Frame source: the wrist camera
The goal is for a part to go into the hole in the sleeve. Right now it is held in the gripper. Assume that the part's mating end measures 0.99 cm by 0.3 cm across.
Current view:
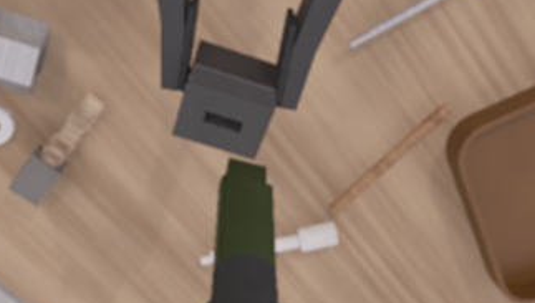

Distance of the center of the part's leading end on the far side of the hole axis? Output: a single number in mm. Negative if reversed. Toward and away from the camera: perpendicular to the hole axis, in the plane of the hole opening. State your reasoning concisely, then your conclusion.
Tip at (246, 166), hole at (222, 122)
Gap along the axis ≈ 17.3 mm
Pushed straight in, it lands at (249, 130)
Its miss has a component of 4.5 px farther from the camera
Scale that way ≈ 3.11 px/mm
Offset = 4.5 / 3.11 = 1.4 mm
=> 1.4

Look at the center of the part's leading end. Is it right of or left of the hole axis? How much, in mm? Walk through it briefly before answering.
Tip at (246, 166), hole at (222, 122)
Gap along the axis ≈ 17.3 mm
Pushed straight in, it lands at (249, 130)
Its miss has a component of 28.0 px right
Scale that way ≈ 3.65 px/mm
Offset = 28.0 / 3.65 = 7.7 mm
=> right, 7.7 mm

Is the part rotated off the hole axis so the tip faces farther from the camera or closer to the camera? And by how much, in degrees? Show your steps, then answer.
If it were straight, the part would be seen about 35° from end-on
It's seen about 35° from end-on
Its back end leans 35 - 35 = 0°
=> 0°
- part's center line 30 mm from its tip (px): (244, 245)
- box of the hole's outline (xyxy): [202, 111, 242, 133]
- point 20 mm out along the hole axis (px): (215, 163)
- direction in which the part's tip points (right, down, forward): [0.00, -0.57, 0.82]
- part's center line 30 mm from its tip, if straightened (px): (238, 243)
